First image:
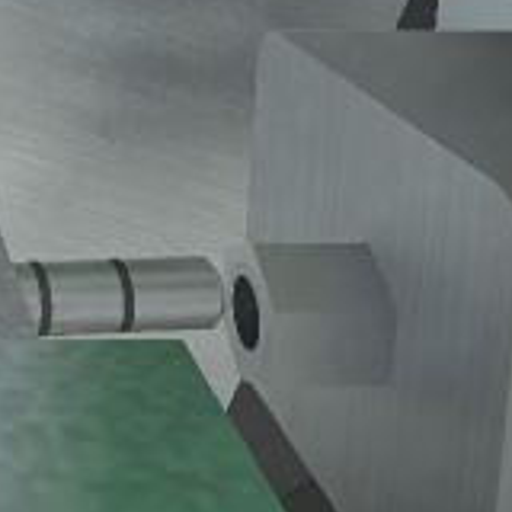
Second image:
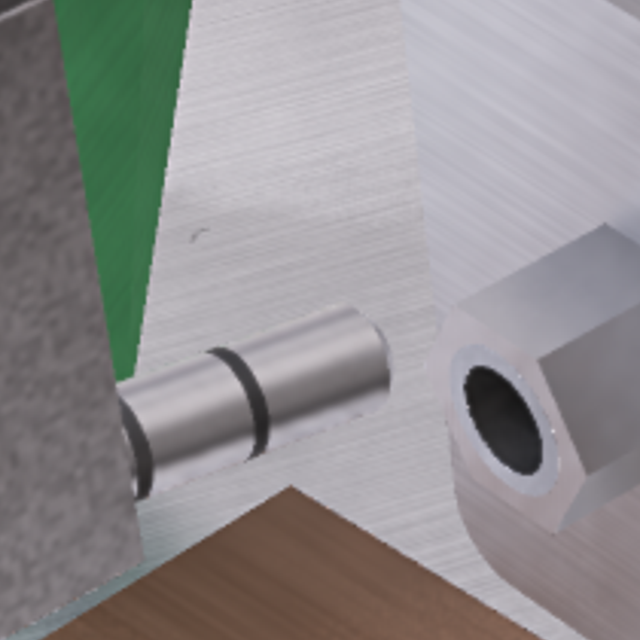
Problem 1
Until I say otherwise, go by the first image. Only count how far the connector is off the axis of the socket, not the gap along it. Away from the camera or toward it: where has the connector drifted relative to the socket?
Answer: Toward it
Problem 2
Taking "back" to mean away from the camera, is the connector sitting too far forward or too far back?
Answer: too far forward
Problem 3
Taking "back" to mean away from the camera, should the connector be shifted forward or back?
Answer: back
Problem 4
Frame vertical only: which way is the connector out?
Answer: Toward the top
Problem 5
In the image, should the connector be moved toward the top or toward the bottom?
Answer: Bottom
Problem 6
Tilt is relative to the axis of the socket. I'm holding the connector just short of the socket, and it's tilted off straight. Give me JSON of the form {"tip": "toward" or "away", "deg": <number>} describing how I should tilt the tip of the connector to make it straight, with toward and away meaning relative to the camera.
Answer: {"tip": "toward", "deg": 8}
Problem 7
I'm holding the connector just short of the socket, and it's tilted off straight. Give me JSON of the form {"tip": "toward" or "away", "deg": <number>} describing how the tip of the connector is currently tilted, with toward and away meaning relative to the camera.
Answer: {"tip": "away", "deg": 8}
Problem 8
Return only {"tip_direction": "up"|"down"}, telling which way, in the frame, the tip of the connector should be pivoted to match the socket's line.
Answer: {"tip_direction": "down"}
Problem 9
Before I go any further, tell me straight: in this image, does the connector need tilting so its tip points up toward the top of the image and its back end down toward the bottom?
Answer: No
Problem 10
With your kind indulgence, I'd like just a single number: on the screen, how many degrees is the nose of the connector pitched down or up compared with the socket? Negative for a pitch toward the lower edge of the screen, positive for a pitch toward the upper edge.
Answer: +2°
